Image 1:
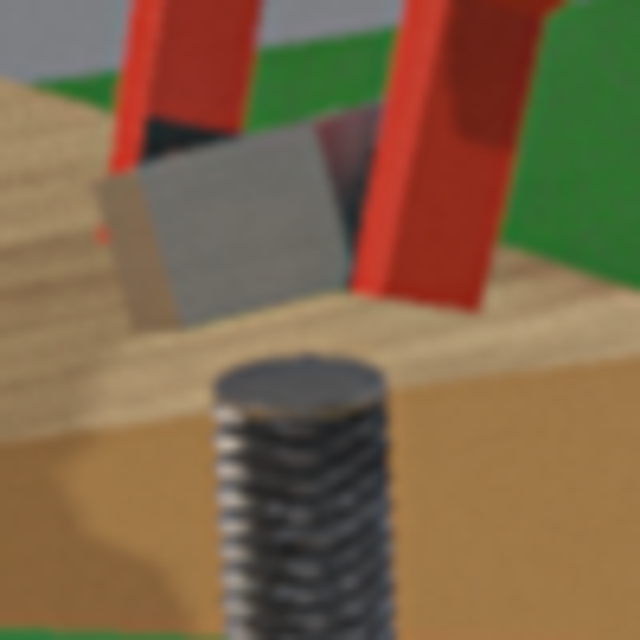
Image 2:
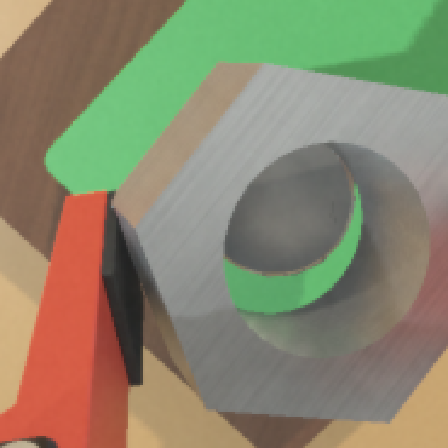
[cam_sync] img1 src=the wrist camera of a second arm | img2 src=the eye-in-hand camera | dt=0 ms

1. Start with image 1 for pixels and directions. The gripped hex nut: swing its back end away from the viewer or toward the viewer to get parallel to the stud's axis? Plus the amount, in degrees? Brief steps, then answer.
If it were straight, the gripped hex nut would be seen about 74° from end-on
It's seen about 86° from end-on
Its back end leans 86 - 74 = 12° away from the viewer, so its leading end points toward the viewer
Answer: Toward, 12°

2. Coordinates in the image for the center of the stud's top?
(299, 379)

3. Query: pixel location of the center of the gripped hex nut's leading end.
(296, 291)

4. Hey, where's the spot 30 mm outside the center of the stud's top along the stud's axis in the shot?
(290, 151)

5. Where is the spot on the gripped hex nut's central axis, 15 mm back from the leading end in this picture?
(265, 177)

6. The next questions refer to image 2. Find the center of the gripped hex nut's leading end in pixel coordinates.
(274, 222)

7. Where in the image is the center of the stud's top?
(274, 200)

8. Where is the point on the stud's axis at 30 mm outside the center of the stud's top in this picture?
(275, 261)

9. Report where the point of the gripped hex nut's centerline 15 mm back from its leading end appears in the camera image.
(313, 243)

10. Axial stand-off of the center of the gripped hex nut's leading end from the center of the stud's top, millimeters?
11.7 mm

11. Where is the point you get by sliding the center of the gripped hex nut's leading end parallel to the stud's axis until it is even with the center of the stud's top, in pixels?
(274, 201)

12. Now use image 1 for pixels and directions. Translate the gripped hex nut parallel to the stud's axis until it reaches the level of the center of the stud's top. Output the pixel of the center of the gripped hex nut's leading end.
(300, 378)

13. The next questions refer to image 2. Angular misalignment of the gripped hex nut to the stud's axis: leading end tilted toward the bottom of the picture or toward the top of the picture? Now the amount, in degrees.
Down, 5°

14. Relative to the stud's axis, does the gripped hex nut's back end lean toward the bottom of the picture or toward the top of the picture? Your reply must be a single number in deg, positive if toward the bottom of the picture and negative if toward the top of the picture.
-5
